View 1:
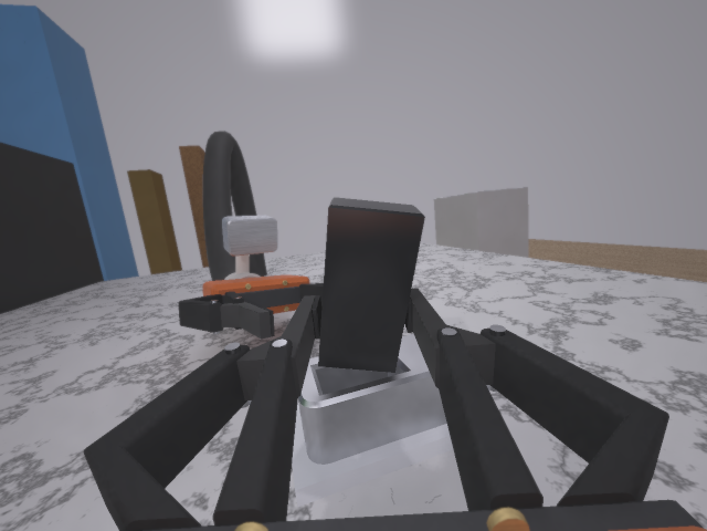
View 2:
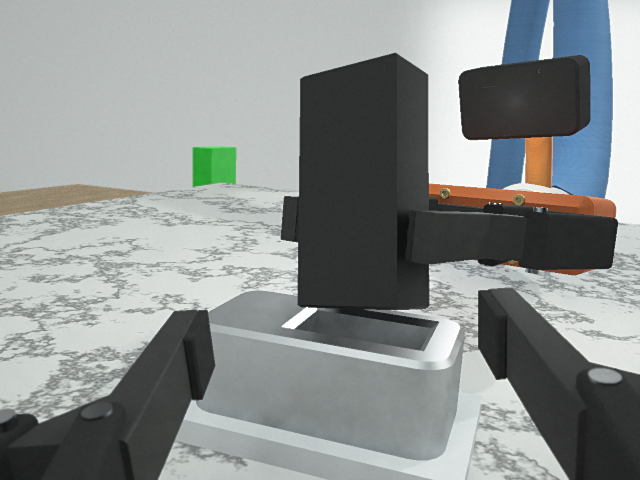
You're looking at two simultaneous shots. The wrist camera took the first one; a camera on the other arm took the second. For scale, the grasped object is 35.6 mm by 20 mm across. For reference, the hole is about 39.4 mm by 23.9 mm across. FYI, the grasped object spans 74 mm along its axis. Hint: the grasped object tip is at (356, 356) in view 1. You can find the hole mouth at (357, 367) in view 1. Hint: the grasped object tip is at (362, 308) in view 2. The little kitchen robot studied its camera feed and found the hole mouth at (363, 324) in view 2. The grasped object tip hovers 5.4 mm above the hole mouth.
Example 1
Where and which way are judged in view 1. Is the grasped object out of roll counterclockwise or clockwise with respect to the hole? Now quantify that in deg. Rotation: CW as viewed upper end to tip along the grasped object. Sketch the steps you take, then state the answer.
Across its tip, its midline runs from (322, 353) to (390, 359)
Matched to the hole, that would run from (322, 360) to (388, 352)
So it's rolled about 17° clockwise
Final answer: Clockwise, 17 deg
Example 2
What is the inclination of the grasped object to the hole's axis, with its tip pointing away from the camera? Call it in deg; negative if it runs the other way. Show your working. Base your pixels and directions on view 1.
If it were straight, the grasped object would be seen about 63° from end-on
It's seen about 51° from end-on
Its upper end leans 63 - 51 = 12° closer to the camera, so its tip points farther from the camera
Final answer: 12
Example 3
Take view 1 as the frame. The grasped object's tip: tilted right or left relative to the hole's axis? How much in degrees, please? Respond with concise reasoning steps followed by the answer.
Tip at (356, 356)
50 mm back along its center line: (368, 262)
If it were straight, that would be at (345, 256)
The difference has a component of 21.4 px right
At about 2.25 px/mm, that's 21.4 / 2.25 = 9.5 mm
Its upper end leans asin(9.5 / 50) = 11° that way, so its tip points left
Final answer: Left, 11 deg
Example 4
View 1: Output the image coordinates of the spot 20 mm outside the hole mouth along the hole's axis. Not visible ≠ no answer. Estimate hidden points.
(353, 329)
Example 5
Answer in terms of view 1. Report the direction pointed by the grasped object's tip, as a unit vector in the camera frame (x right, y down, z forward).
[-0.10, 0.92, 0.37]
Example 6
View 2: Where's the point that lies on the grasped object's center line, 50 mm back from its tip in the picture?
(363, 149)
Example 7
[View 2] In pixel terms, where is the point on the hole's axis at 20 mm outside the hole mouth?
(367, 261)
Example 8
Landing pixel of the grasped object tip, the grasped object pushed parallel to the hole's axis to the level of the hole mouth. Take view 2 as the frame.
(361, 324)
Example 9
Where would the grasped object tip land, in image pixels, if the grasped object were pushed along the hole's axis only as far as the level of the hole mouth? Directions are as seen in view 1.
(357, 366)
